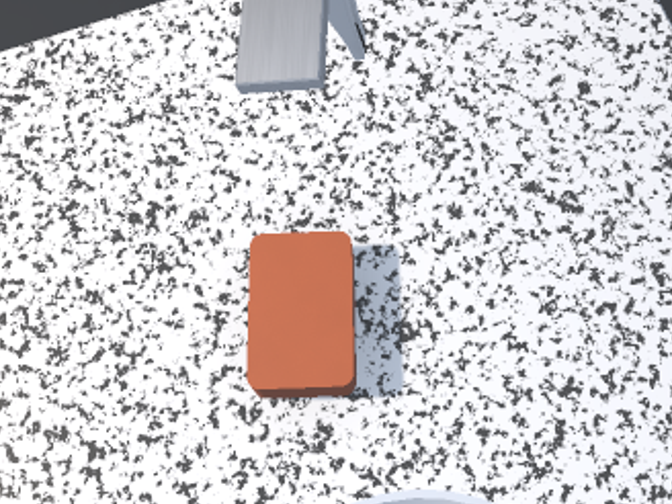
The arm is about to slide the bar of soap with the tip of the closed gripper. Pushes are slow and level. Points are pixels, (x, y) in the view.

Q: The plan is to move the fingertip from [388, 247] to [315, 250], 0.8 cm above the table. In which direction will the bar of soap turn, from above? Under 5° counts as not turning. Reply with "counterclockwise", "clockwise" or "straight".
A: counterclockwise
